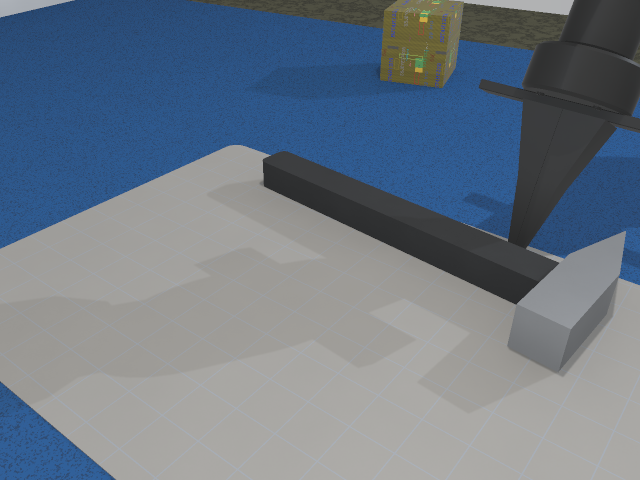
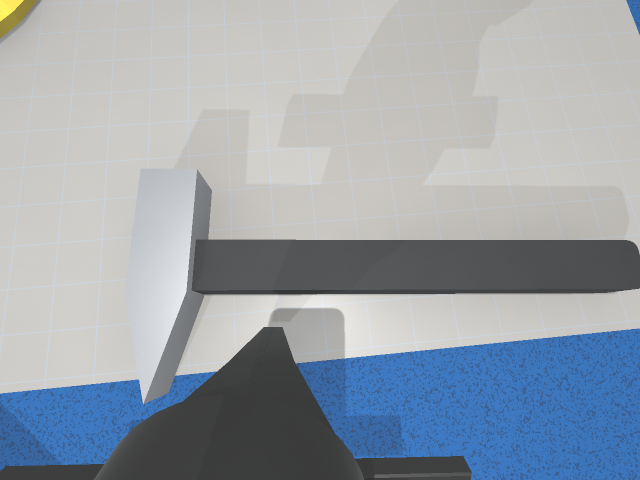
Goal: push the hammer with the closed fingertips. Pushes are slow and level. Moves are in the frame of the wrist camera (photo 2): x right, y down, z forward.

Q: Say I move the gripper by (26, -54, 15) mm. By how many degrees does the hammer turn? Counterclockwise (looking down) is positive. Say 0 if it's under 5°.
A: 28
